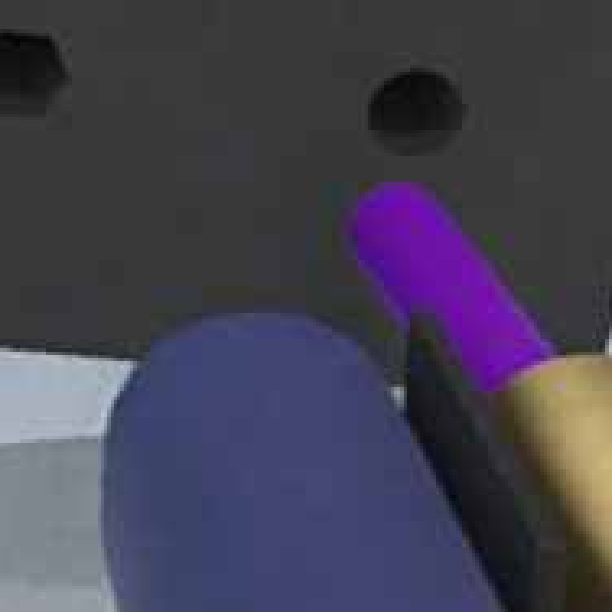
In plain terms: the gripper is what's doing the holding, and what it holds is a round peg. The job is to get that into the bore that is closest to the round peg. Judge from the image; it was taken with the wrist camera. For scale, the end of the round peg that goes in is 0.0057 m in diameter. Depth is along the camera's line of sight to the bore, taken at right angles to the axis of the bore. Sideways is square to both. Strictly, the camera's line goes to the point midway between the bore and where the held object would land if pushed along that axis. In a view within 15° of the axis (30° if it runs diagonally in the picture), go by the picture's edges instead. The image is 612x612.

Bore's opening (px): [416, 113]
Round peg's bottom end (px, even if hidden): [395, 226]
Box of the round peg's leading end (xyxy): [354, 188, 435, 265]
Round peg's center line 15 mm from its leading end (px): [490, 361]
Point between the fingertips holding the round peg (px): [567, 475]
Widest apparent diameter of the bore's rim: 99 px
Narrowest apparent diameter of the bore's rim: 87 px
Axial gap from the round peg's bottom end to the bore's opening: 5 mm
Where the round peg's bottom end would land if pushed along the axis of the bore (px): [368, 179]
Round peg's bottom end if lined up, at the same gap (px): [445, 158]
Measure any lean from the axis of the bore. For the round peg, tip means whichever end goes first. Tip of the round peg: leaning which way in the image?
Left
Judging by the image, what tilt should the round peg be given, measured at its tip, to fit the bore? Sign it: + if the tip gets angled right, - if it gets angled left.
3°
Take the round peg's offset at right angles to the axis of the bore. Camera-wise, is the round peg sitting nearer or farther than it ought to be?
farther
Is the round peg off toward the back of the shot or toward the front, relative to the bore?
Toward the back
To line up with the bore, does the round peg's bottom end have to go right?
Yes
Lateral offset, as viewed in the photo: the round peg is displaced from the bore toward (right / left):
Left
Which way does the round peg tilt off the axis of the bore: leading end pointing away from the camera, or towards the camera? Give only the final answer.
Away
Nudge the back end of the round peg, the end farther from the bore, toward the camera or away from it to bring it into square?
Away from it
